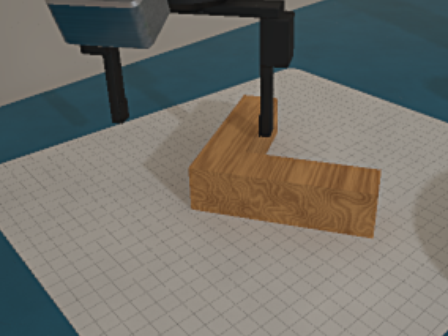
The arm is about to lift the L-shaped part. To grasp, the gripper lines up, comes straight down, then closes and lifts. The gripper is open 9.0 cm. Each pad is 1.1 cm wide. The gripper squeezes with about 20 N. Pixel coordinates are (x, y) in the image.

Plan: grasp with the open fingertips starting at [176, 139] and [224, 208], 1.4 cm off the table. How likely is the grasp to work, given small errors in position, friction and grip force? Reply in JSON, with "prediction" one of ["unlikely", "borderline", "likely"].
{"prediction": "unlikely"}
